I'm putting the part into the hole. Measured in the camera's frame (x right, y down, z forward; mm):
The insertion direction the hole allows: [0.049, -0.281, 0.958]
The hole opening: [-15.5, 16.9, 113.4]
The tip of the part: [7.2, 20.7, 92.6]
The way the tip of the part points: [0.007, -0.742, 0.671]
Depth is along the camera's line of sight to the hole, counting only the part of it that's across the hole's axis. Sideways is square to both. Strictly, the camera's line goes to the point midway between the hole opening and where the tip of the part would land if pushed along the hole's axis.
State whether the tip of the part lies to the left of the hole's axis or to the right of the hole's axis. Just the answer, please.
Right
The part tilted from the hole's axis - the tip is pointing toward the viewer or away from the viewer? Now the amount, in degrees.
Toward, 30.8 degrees
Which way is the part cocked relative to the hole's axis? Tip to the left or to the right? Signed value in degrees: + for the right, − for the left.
-7.5
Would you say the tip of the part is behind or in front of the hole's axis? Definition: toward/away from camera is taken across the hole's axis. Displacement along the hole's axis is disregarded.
In front
